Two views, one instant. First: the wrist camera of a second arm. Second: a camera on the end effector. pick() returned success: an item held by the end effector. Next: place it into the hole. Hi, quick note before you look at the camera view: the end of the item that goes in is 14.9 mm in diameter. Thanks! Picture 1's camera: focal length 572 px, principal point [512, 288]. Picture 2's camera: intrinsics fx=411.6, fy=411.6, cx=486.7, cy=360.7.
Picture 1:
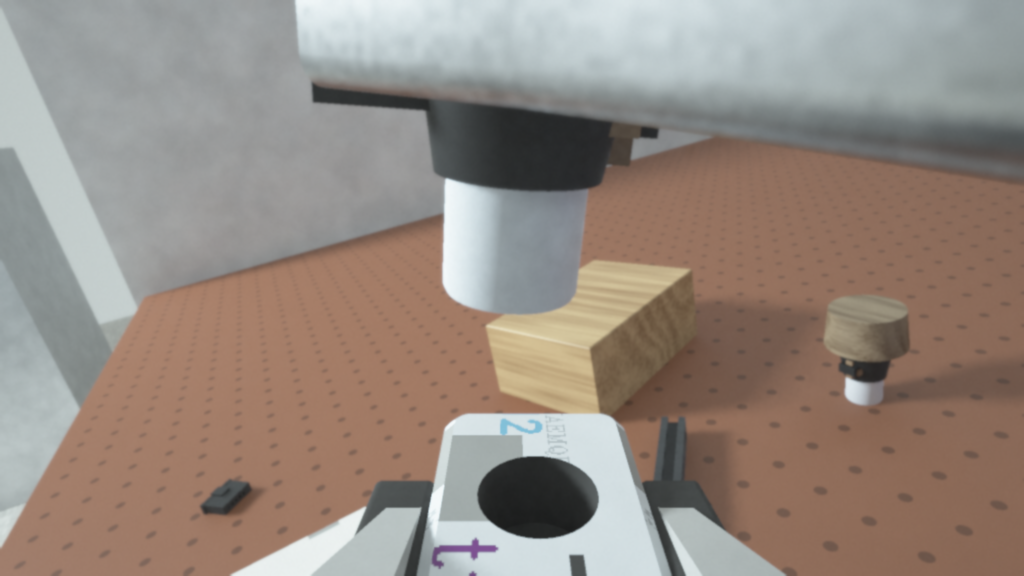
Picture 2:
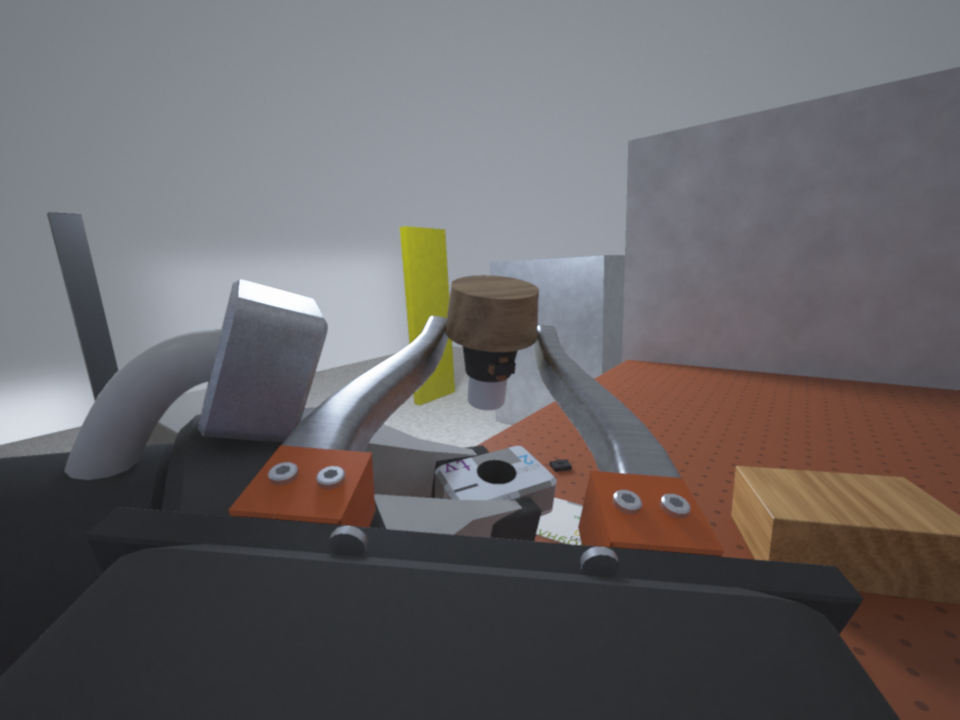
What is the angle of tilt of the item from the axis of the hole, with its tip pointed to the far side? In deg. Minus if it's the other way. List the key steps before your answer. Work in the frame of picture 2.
If it were straight, the item would be seen about 63° from end-on
It's seen about 59° from end-on
Its tail end leans 63 - 59 = 4° to the near side, so its tip points to the far side
Final answer: +4
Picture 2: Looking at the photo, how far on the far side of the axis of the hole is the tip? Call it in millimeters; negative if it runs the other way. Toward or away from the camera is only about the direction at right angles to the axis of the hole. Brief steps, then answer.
Picture 2: tip at [486, 400], hole at [496, 471]
Picture 1: tip at [509, 289], hole at [537, 493]
Let g be the gap along the axis, d the offset away from picture 2's camera, and s the offset to the right in picture 2
s ≈ -6.2 mm
In picture 2 it looks 26.4 mm out along the axis: 0.81 g + 0.59 d + 0.01 s = 26.4
In picture 1 it looks -3.6 mm across the axis (right is positive): -0.89 d + 0.46 s = -3.6
Solving: g = 32.1 mm, d = 0.8 mm
Final answer: +0.8
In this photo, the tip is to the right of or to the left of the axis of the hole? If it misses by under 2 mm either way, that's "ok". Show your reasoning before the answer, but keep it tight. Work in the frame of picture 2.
Tip at [486, 400], hole at [496, 471]
Gap along the axis ≈ 32.2 mm
Pushed straight in, it lands at [482, 469]
Its miss has a component of 14.7 px left
Scale that way ≈ 2.38 px/mm
Offset = 14.7 / 2.38 = 6.2 mm
Final answer: left
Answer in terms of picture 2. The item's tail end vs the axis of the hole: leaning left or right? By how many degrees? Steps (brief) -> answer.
Tip at [486, 400]
30 mm back along its center line: [491, 329]
If it were straight, that would be at [490, 327]
The difference has a component of 1.6 px right
At about 2.75 px/mm, that's 1.6 / 2.75 = 0.6 mm
Its tail end leans asin(0.6 / 30) = 1° that way, so its tip points left
Final answer: 1° right
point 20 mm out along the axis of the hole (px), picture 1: [540, 365]
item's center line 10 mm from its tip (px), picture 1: [515, 201]
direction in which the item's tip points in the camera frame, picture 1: [-0.07, 0.93, 0.36]
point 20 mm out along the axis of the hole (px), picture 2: [499, 430]
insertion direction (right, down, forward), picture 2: [-0.05, 0.93, 0.36]
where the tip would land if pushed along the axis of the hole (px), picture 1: [510, 518]
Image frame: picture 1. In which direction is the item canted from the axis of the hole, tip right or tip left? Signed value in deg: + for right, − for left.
-4
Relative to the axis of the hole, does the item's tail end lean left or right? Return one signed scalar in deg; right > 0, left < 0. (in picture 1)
+4
